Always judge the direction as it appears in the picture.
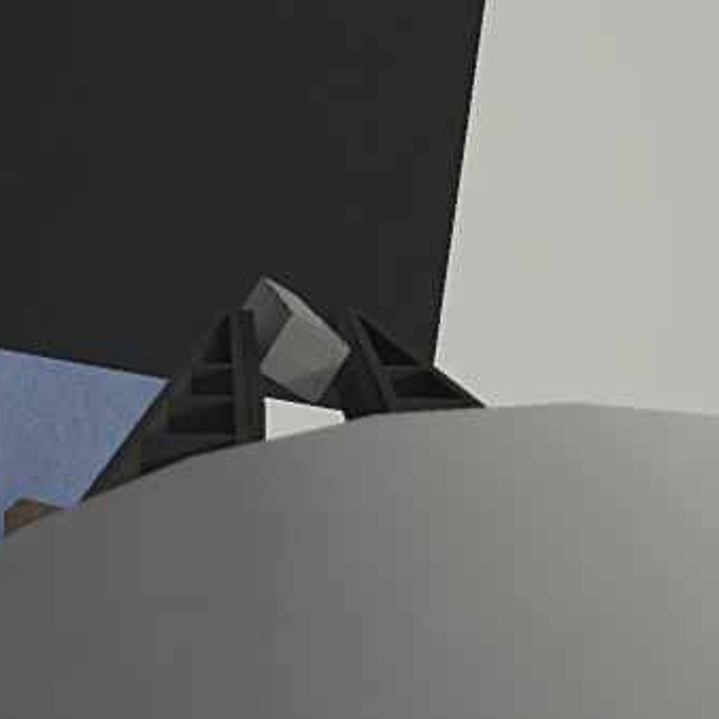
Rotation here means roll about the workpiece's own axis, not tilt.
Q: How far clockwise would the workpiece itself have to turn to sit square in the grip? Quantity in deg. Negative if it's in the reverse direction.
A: -31
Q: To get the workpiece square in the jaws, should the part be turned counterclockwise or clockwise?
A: counterclockwise
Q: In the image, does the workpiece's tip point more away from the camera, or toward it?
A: away
